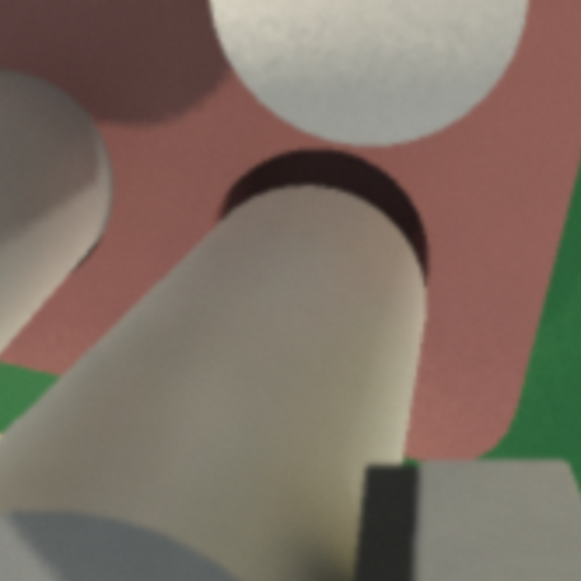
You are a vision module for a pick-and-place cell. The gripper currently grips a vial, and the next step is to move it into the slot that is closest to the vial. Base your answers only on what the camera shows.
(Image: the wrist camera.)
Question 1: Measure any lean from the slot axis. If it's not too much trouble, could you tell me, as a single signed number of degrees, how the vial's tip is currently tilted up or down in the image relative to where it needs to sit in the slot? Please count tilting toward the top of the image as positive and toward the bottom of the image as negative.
-3°

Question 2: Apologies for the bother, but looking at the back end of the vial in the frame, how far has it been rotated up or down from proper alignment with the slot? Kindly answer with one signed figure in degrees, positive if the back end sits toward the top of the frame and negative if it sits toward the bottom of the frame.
+3°

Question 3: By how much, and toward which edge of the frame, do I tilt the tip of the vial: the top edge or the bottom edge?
3° toward the top edge
